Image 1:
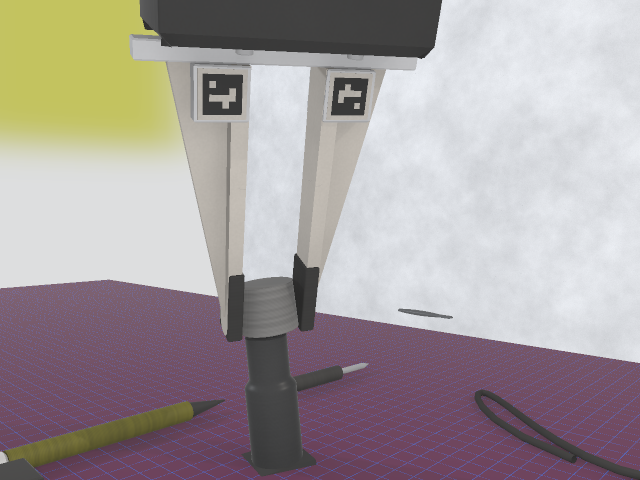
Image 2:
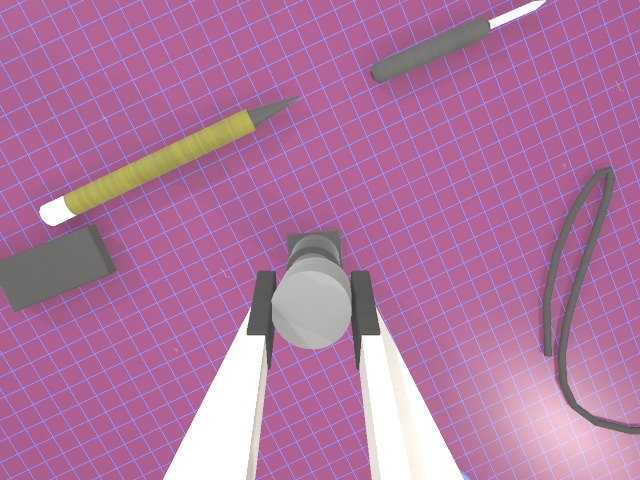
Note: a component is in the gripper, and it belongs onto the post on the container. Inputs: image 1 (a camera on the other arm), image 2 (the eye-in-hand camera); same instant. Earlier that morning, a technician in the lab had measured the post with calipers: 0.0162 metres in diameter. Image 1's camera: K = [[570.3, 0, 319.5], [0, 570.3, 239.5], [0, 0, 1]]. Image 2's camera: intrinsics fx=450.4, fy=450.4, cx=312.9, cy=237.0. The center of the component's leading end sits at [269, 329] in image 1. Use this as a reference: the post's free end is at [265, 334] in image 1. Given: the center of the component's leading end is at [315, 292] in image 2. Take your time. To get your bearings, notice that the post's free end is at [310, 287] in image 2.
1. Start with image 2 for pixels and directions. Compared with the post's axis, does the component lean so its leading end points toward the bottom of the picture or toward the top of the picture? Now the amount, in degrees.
Up, 1°
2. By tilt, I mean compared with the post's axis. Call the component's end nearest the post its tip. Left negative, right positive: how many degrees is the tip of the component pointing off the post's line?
3°
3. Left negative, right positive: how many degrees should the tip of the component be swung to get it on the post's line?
-3°
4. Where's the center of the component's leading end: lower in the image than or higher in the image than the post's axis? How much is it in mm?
Lower, 0.9 mm
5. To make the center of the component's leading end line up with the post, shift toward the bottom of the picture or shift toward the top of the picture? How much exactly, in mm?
Up, 0.9 mm
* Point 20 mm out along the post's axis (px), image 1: [260, 283]
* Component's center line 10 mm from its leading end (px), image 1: [266, 303]
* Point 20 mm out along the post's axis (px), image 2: [308, 306]
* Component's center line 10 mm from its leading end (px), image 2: [313, 301]
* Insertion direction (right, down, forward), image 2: [0.03, -0.14, 0.99]
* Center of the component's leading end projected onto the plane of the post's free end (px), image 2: [315, 290]
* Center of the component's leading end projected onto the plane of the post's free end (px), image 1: [270, 334]
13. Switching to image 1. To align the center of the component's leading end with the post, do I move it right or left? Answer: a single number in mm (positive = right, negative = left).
-1.8
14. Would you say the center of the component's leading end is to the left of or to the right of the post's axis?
Right
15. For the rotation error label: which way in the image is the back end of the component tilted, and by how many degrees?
Left, 2°
